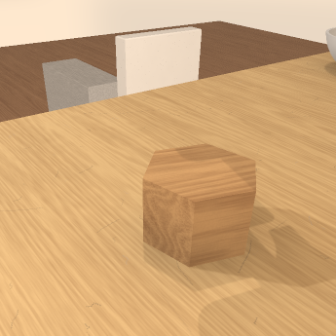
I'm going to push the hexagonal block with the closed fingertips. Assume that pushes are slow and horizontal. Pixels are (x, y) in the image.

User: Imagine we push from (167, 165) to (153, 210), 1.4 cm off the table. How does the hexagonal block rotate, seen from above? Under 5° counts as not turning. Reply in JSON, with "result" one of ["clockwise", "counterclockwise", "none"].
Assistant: {"result": "counterclockwise"}
